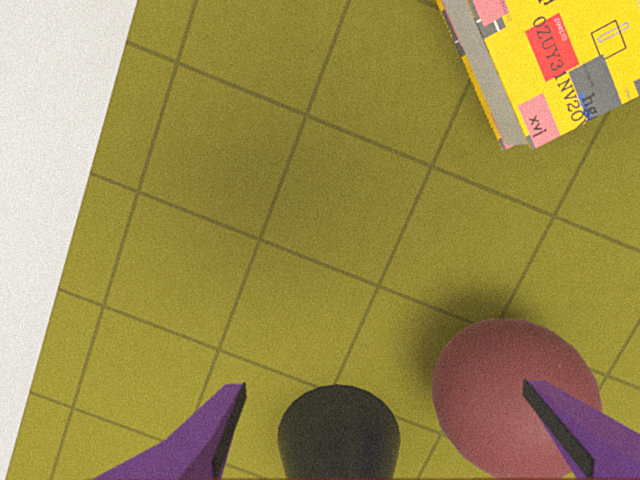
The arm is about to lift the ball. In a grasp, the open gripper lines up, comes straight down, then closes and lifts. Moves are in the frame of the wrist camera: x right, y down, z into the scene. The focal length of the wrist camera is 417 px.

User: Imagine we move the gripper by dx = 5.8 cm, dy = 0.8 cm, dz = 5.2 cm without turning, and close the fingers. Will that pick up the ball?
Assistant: No

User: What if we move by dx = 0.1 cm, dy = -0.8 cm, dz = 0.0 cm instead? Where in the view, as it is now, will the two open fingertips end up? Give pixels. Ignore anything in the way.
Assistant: (248, 355) and (524, 351)

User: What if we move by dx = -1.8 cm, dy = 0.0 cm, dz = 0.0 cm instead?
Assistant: (172, 389) and (446, 387)

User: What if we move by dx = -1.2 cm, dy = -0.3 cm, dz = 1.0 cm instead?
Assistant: (209, 363) and (457, 359)

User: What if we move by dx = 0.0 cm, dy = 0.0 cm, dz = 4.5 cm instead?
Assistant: (269, 343) and (458, 340)
